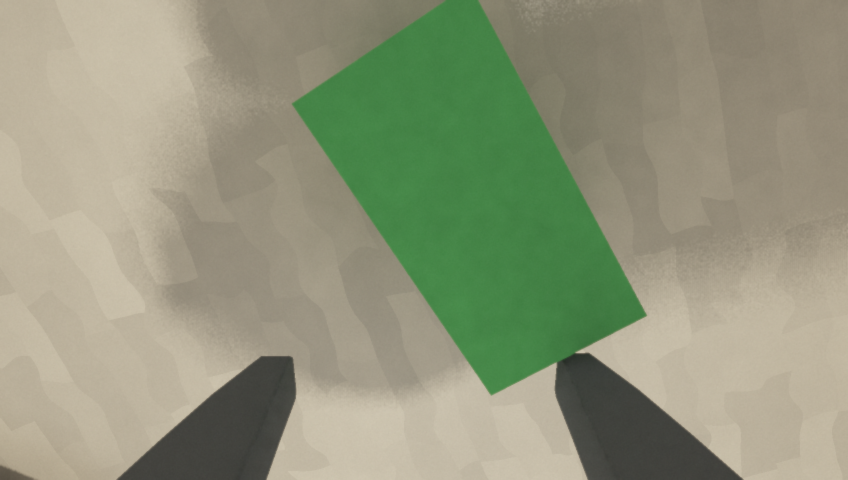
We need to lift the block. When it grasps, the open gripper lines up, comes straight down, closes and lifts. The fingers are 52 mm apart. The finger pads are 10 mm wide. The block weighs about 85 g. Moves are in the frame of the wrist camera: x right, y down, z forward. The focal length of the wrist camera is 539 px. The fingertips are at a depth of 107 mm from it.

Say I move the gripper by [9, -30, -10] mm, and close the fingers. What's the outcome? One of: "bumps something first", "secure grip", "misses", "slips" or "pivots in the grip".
secure grip

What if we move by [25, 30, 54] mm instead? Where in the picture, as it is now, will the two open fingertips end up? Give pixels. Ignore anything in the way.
[421, 430] and [595, 428]

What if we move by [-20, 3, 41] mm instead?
[259, 348] and [448, 346]

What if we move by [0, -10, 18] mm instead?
[313, 312] and [537, 310]
